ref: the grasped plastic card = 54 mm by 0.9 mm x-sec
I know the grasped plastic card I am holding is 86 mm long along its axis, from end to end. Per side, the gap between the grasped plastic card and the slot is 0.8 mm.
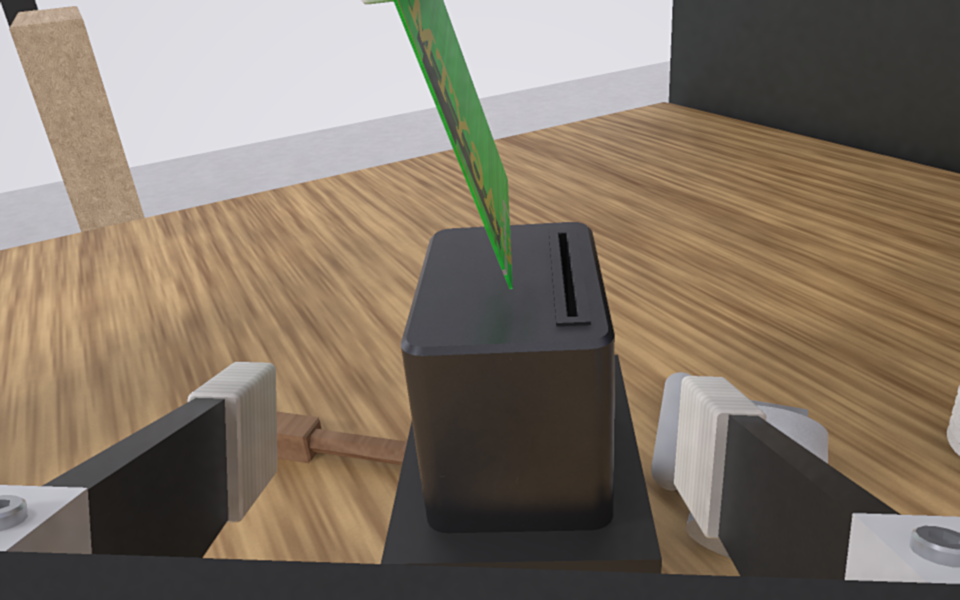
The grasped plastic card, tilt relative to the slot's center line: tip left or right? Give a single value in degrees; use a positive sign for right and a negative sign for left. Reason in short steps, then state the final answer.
Tip at (508, 229)
50 mm back along its center line: (449, 73)
If it were straight, that would be at (497, 50)
The difference has a component of 45.8 px left
At about 3.93 px/mm, that's 45.8 / 3.93 = 11.7 mm
Its back end leans asin(11.7 / 50) = 14° that way, so its tip points right
=> 14
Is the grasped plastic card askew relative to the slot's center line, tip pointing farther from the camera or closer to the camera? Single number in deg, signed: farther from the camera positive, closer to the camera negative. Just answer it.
13
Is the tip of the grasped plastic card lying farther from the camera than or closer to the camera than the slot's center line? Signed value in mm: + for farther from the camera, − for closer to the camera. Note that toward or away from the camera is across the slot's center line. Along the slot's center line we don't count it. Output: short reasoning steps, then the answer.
Tip at (508, 229), slot at (567, 269)
Gap along the axis ≈ 11.1 mm
Pushed straight in, it lands at (511, 264)
Its miss has a component of 8.2 px farther from the camera
Scale that way ≈ 1.46 px/mm
Offset = 8.2 / 1.46 = 5.6 mm
=> 5.6
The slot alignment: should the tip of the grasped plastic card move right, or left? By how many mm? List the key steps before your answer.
Tip at (508, 229), slot at (567, 269)
Gap along the axis ≈ 11.1 mm
Pushed straight in, it lands at (511, 264)
Its miss has a component of 55.6 px left
Scale that way ≈ 3.42 px/mm
Offset = 55.6 / 3.42 = 16.3 mm
=> Right, 16.3 mm
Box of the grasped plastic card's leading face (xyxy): [505, 182, 512, 286]
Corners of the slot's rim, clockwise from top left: (558, 232), (566, 232), (578, 316), (567, 316)
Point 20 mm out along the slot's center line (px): (565, 204)
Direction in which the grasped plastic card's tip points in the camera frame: [0.32, 0.72, 0.62]
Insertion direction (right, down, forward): [0.08, 0.88, 0.46]
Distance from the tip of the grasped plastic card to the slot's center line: 17.2 mm
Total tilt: 19 deg
